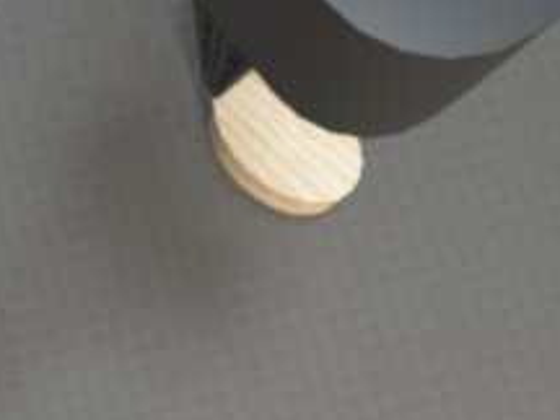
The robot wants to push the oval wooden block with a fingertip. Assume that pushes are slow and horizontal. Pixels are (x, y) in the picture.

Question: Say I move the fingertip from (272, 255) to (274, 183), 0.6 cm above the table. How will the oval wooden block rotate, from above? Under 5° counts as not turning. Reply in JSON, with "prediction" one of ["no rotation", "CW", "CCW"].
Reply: {"prediction": "no rotation"}

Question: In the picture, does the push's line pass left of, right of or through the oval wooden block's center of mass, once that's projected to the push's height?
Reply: Through it

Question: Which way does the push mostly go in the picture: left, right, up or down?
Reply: up
